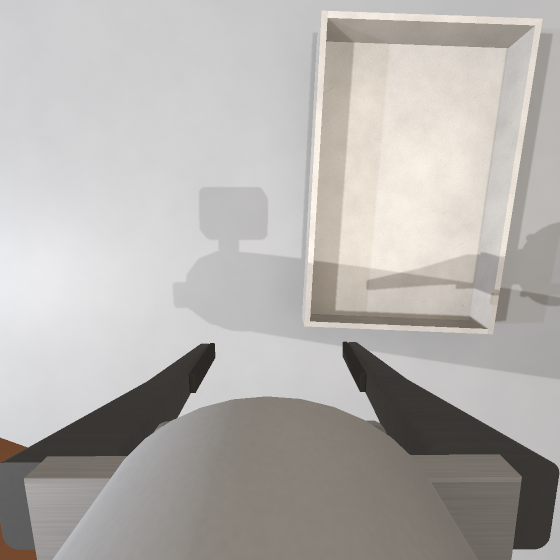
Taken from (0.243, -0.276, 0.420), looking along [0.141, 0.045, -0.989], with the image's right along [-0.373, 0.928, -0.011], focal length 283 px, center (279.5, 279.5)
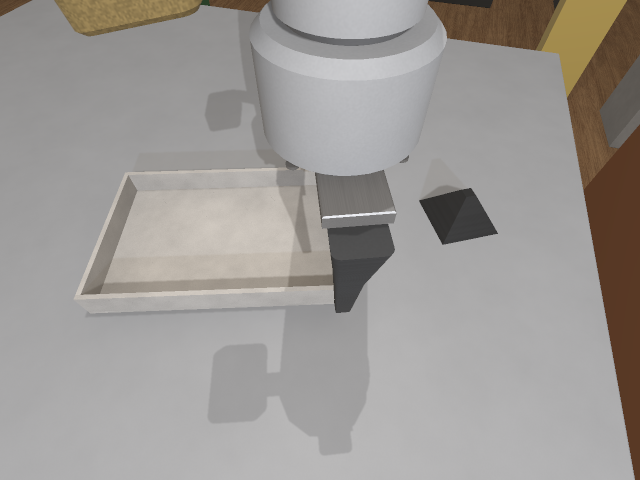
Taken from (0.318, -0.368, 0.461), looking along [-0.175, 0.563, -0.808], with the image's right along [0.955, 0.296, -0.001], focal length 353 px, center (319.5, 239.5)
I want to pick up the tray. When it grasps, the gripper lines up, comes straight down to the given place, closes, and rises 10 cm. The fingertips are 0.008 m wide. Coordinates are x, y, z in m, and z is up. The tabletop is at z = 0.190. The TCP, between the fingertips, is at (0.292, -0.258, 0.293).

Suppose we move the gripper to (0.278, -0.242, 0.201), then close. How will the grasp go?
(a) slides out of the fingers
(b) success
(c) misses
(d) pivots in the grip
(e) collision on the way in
b
